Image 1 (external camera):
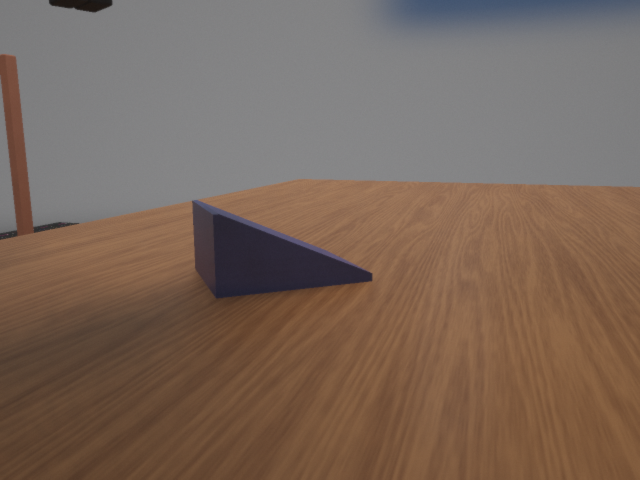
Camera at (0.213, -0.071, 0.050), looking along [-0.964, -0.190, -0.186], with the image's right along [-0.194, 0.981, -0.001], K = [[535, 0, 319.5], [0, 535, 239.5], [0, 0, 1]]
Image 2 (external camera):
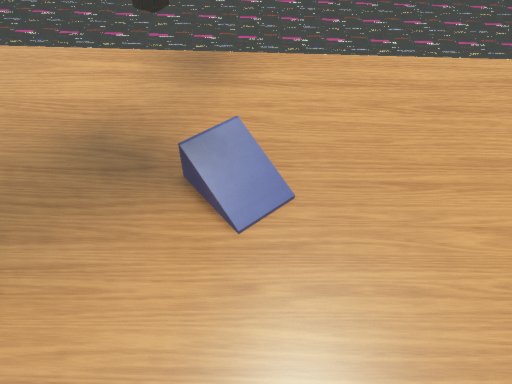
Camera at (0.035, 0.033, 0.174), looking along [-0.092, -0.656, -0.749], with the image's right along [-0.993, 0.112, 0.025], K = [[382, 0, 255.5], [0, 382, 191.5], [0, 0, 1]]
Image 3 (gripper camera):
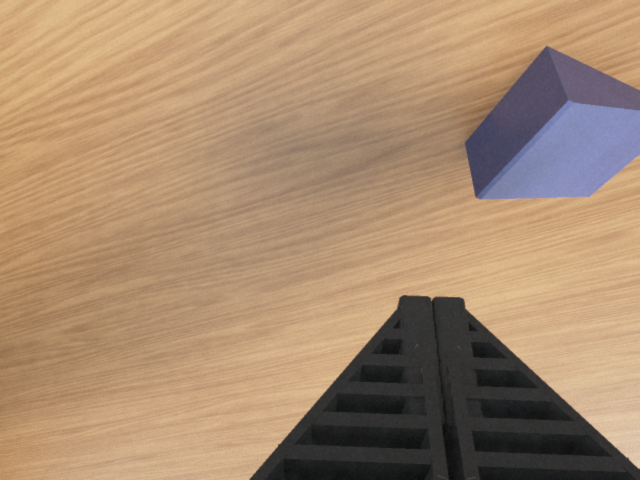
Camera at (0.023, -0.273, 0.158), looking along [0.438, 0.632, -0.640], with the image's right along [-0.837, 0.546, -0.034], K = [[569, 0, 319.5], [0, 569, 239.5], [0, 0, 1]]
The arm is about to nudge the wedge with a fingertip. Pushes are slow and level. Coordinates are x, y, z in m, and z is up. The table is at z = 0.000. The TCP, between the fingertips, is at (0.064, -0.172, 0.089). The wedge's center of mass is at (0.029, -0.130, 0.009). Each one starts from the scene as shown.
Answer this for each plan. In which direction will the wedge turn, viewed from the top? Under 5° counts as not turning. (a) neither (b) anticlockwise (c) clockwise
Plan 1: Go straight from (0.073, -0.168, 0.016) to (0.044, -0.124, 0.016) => b
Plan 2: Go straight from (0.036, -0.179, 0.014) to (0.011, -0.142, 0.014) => c
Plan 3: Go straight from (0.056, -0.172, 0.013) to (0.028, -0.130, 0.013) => a
